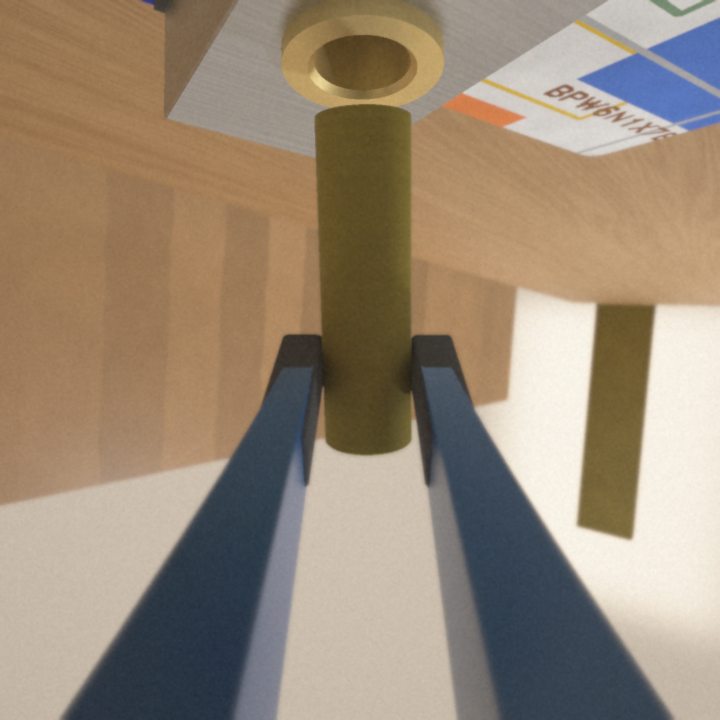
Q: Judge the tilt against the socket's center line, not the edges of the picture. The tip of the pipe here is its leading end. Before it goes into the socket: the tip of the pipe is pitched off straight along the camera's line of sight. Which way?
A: Toward the lens
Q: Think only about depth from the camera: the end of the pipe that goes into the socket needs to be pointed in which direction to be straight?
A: Away from the camera
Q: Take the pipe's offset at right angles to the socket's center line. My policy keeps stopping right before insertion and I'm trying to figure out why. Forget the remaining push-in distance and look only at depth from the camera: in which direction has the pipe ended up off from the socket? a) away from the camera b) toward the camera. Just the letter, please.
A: b
